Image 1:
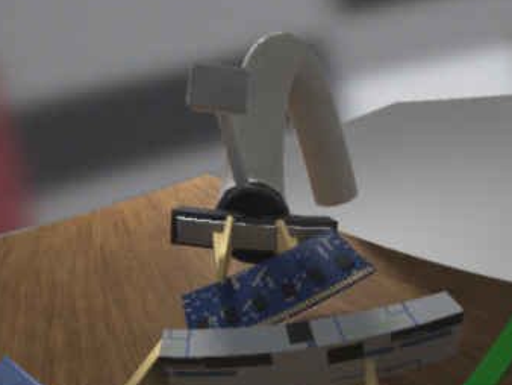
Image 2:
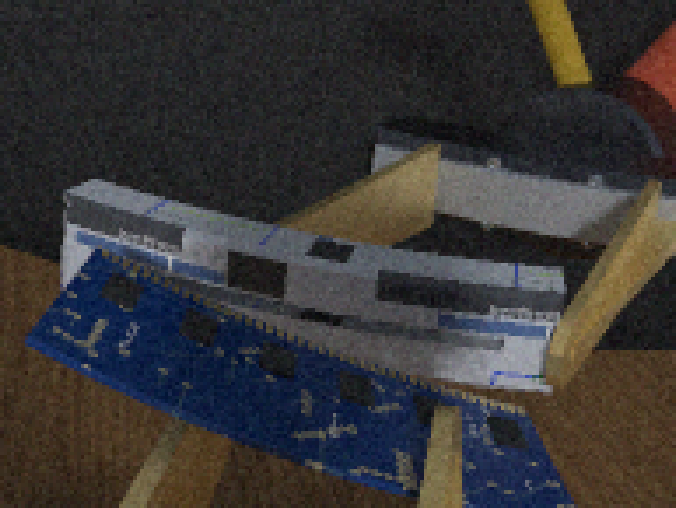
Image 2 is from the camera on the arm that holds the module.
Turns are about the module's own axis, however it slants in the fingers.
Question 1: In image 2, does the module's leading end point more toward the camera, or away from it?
away
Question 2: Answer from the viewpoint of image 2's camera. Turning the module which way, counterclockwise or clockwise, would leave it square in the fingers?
counterclockwise
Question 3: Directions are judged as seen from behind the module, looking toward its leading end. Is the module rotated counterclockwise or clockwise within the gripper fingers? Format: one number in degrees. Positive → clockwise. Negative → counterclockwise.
24.6
